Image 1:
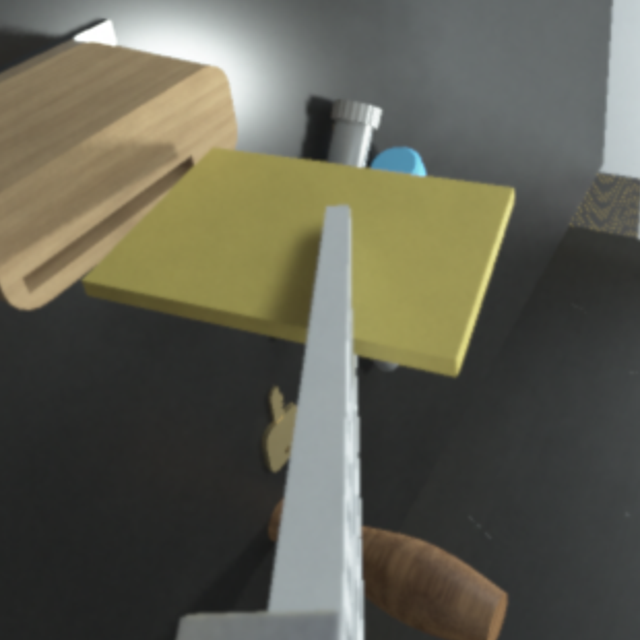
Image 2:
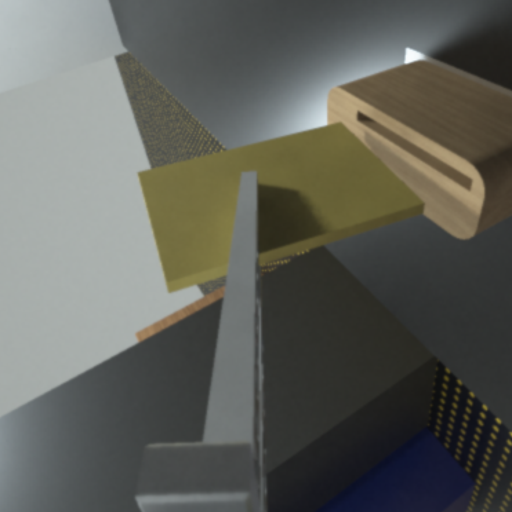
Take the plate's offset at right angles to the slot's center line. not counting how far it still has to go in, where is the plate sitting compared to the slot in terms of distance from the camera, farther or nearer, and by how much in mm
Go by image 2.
farther, 4 mm

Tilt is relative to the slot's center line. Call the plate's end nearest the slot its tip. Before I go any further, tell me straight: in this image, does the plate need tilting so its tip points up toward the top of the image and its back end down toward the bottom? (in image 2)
Yes

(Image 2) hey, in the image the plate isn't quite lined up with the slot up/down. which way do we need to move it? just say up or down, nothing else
up

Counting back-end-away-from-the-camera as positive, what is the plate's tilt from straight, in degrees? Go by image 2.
8 degrees
